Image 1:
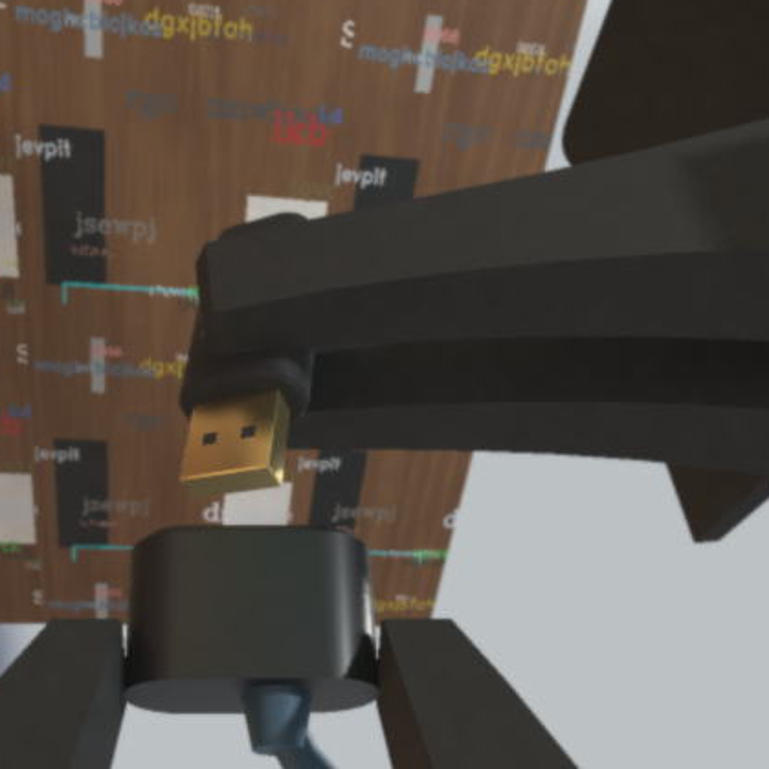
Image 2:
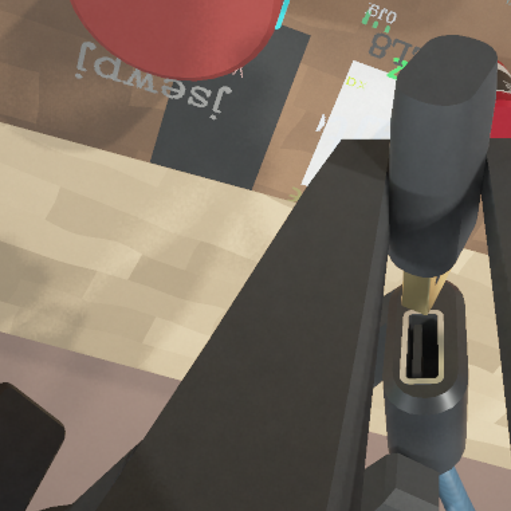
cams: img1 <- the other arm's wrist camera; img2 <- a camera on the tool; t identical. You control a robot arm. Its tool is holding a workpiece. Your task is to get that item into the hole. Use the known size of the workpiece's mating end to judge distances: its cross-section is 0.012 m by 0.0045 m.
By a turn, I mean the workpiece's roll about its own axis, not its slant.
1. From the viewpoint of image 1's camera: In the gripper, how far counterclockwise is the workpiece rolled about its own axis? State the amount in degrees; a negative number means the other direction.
24

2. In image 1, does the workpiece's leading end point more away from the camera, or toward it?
toward
